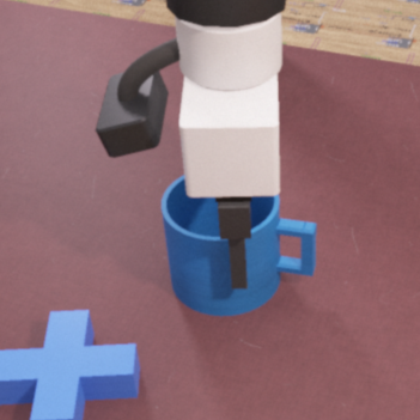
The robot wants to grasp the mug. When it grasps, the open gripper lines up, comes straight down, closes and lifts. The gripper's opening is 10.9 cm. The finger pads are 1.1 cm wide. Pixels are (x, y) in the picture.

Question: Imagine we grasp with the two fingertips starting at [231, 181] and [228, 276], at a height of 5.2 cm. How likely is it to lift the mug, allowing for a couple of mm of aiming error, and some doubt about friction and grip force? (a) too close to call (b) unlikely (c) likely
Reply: c
